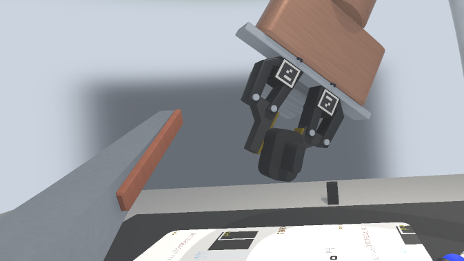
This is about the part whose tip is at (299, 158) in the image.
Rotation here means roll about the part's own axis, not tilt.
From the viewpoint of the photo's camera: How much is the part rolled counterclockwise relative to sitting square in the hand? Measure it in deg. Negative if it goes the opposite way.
17
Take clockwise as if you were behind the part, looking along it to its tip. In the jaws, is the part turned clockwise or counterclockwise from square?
Clockwise
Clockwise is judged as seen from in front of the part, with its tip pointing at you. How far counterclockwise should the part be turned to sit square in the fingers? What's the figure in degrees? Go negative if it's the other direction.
-17
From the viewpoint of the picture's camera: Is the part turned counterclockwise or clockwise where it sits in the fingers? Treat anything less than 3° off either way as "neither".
Counterclockwise
